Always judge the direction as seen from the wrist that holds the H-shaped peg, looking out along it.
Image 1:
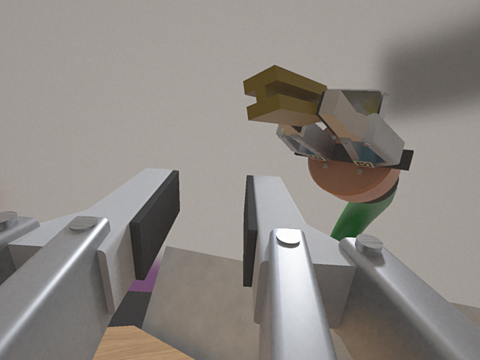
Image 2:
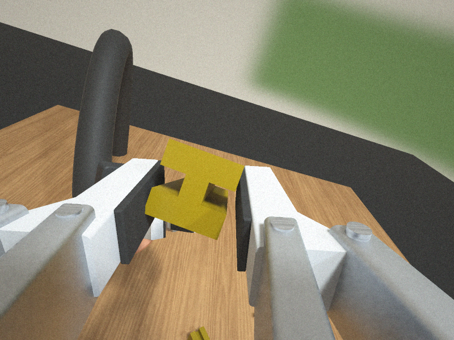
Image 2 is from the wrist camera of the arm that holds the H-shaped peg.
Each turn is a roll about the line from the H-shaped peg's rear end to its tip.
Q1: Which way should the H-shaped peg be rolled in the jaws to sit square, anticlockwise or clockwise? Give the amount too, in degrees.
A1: Anticlockwise, 16 deg
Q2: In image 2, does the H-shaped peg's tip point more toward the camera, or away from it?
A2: Away
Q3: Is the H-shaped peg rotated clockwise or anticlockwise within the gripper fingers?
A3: Clockwise
